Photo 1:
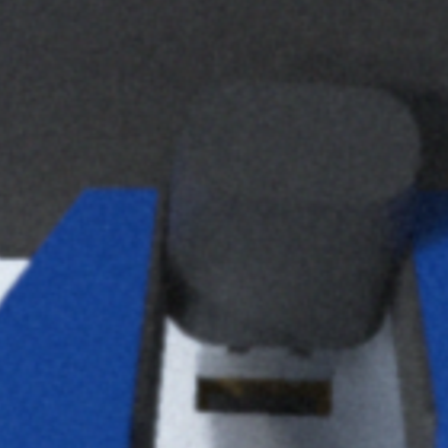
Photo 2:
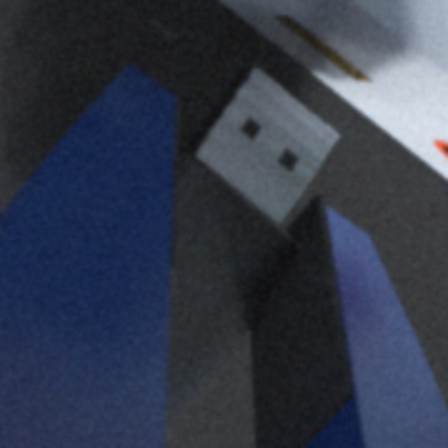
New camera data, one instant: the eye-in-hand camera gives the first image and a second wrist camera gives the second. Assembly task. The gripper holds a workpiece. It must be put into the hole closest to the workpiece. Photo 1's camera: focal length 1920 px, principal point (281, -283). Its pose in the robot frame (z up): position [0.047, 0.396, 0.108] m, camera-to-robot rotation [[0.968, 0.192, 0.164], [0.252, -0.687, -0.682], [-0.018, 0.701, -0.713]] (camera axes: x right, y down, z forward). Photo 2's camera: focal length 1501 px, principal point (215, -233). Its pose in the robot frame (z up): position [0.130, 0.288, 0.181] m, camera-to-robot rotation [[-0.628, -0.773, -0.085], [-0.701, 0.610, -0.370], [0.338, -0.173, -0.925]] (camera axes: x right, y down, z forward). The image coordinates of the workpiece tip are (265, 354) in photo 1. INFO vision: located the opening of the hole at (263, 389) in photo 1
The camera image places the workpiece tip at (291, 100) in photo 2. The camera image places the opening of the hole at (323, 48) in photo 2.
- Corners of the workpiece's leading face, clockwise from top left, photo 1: (196, 327), (333, 332), (334, 381), (195, 376)
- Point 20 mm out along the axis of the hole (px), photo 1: (270, 276)
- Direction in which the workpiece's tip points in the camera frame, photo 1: [-0.08, 0.68, 0.73]
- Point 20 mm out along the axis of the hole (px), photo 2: (223, 206)
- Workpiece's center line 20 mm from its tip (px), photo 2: (184, 259)
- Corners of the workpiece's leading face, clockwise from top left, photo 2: (241, 66), (257, 64), (340, 135), (323, 135)
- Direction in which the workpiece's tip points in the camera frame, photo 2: [0.57, -0.73, 0.39]
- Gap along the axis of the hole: 6.7 mm
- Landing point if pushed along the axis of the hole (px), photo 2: (323, 49)
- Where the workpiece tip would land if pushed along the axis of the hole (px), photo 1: (262, 390)
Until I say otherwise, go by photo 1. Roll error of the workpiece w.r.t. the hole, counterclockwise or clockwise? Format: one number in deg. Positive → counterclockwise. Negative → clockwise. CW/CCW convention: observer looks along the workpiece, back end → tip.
1
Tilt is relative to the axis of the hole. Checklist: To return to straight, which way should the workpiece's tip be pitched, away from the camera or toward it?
The tip should be pitched 2° toward the camera.
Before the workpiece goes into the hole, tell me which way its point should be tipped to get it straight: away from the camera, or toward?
Toward
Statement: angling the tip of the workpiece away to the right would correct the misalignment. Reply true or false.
true
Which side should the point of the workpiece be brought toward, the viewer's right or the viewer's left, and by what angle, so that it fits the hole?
The viewer's right, 3°
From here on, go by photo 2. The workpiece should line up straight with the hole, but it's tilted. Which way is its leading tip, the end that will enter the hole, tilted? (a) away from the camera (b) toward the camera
a
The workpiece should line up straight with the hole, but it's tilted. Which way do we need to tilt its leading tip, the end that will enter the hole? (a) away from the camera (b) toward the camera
b
